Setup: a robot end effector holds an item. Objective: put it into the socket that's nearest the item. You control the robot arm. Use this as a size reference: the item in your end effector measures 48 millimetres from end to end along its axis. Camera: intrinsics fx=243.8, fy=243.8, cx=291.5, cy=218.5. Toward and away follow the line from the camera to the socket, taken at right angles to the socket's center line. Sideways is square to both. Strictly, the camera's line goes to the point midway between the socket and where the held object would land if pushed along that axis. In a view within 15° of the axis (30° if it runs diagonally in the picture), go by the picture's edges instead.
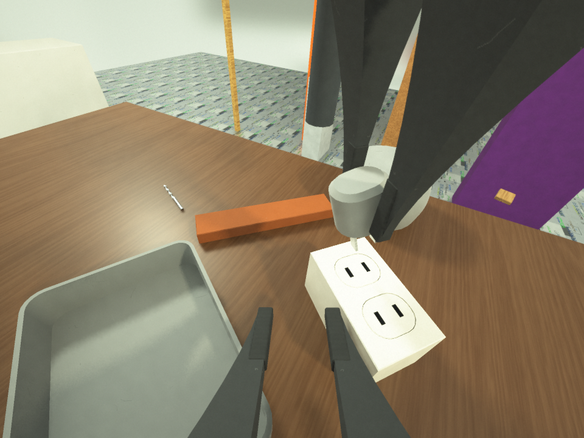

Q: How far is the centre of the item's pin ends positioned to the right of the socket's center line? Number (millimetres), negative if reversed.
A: -2.2

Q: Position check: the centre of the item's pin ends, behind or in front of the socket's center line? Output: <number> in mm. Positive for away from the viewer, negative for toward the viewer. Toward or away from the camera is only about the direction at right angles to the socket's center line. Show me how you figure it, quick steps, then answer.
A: Tip at (364, 243), socket at (357, 269)
Gap along the axis ≈ 20.0 mm
Pushed straight in, it lands at (356, 263)
Its miss has a component of 4.9 px away from the viewer
Scale that way ≈ 1.18 px/mm
Offset = 4.9 / 1.18 = 4.2 mm
So: 4.2

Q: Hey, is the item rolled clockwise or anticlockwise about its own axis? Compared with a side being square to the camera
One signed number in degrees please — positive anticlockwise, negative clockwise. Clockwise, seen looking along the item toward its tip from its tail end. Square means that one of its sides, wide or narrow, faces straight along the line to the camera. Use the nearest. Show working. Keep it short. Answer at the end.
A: Across its tip, its midline runs from (353, 248) to (374, 239)
Square to the camera, that would run from (352, 244) to (376, 243)
So it's rolled about 26° anticlockwise
So: 26

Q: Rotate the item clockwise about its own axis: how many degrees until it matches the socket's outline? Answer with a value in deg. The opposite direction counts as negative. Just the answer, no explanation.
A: -4
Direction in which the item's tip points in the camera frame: [0.25, 0.71, 0.66]
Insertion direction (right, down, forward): [-0.06, 0.73, 0.68]
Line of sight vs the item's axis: 40 degrees
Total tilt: 18 degrees
